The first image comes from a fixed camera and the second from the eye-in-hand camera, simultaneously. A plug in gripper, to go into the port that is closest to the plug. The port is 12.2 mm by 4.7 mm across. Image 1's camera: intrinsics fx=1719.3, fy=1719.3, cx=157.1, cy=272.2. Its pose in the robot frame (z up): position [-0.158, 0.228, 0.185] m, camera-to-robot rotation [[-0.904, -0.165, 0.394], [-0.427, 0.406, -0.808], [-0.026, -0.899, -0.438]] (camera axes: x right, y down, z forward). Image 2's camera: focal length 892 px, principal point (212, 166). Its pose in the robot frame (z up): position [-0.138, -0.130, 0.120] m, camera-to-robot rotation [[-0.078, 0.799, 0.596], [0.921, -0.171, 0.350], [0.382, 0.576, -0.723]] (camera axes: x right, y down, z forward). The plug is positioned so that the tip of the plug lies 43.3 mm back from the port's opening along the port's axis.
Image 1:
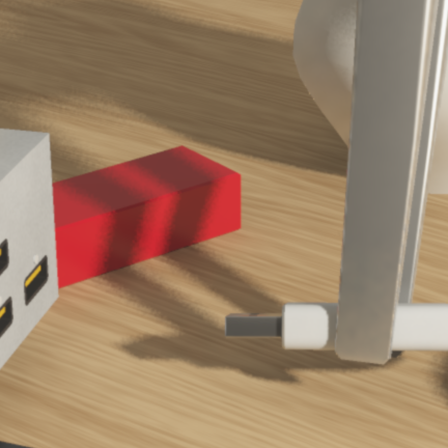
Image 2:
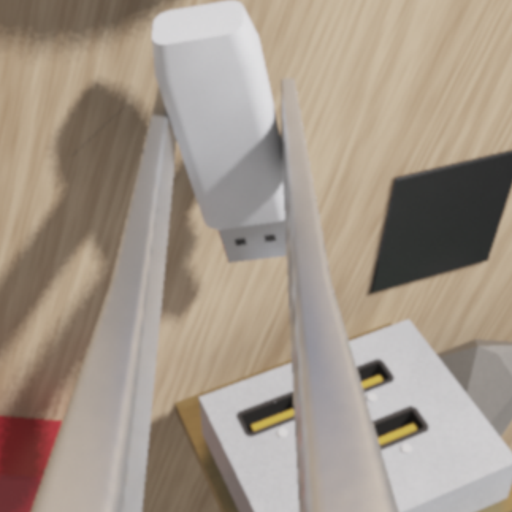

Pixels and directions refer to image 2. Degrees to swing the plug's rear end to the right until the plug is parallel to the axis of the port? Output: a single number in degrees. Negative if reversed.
9

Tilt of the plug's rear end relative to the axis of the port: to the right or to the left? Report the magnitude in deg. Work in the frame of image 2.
left, 9°

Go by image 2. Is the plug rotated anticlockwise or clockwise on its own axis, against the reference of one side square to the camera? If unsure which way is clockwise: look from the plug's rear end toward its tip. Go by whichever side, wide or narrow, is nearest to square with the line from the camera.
clockwise

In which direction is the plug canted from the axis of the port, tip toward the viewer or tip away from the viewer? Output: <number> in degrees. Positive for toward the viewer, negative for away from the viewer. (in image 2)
-6

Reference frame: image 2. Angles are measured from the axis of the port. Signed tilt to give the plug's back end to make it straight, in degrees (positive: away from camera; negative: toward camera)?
+6°

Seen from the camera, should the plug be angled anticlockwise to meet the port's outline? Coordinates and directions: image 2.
Yes

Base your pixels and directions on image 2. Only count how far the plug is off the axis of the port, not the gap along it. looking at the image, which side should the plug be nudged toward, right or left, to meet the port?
right

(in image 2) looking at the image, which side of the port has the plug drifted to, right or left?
left

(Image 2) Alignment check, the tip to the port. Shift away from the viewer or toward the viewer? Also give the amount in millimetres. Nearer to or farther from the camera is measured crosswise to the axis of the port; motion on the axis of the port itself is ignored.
toward, 4.7 mm

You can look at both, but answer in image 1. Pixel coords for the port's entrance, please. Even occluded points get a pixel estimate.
(36, 280)

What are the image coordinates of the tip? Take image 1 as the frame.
(227, 324)

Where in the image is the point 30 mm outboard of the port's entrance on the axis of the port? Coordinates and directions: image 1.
(167, 295)

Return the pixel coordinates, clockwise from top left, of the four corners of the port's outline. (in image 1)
(45, 258), (46, 277), (26, 302), (25, 282)

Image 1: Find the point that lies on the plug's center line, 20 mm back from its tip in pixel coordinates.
(321, 325)

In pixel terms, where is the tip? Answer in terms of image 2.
(260, 250)

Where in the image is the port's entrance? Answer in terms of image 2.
(271, 413)

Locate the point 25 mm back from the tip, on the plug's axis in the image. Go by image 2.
(234, 154)

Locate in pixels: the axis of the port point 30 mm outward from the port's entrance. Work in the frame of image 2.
(271, 318)

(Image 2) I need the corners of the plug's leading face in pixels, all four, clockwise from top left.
(228, 244), (292, 236), (294, 256), (228, 264)

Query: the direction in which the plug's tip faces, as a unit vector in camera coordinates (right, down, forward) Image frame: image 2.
[0.21, 0.69, 0.69]

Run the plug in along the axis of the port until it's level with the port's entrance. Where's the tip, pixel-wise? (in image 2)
(262, 394)

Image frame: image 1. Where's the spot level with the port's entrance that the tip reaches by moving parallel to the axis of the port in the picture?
(37, 301)

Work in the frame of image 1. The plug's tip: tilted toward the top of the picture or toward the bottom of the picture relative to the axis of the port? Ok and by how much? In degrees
down, 6°

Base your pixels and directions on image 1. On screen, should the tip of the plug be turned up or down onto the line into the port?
up
